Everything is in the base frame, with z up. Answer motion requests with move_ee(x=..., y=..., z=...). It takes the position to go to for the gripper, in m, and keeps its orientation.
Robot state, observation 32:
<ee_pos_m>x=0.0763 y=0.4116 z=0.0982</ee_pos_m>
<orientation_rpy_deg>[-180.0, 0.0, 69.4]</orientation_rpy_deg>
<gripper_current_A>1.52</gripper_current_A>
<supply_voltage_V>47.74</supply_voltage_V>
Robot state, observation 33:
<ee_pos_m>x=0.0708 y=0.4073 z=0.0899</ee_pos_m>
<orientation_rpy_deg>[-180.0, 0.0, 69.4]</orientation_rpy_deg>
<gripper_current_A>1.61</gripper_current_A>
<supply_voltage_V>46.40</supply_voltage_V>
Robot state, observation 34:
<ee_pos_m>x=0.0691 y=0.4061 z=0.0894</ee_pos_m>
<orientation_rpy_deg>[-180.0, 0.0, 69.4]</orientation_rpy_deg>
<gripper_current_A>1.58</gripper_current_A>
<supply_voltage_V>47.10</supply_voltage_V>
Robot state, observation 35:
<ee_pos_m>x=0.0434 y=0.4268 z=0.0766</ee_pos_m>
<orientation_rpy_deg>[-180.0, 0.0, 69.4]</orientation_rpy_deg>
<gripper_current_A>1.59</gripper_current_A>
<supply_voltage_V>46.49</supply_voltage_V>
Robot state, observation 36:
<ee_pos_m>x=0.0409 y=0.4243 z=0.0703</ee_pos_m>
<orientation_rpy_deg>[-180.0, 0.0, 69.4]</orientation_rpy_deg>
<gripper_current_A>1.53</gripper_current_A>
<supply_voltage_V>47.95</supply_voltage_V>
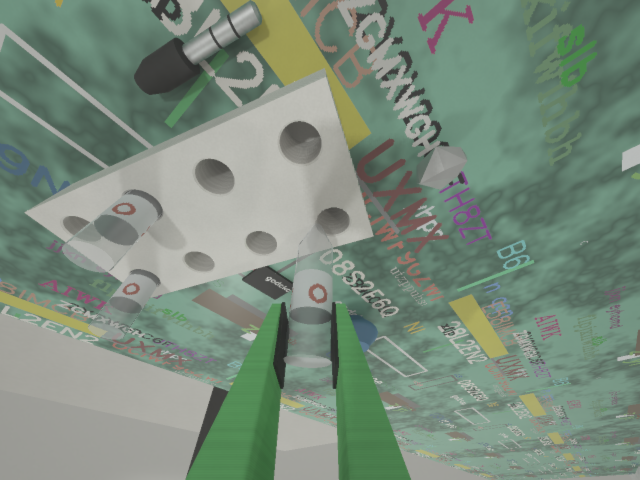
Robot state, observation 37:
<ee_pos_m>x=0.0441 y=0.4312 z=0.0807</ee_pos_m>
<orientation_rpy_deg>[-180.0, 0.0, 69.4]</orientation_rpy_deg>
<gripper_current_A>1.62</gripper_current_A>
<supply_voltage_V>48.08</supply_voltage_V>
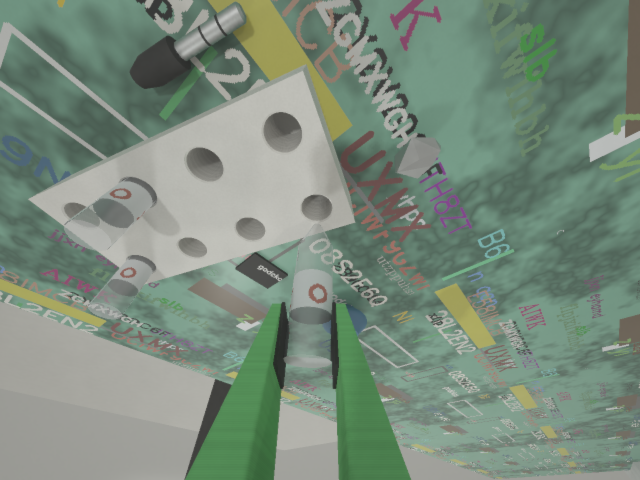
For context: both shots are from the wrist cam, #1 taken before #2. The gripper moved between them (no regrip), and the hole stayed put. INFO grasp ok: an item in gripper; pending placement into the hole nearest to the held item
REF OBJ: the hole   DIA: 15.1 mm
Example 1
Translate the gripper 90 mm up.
move_ee(x=0.0441, y=0.4312, z=0.1707)

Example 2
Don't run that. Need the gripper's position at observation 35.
x=0.0434 y=0.4268 z=0.0766
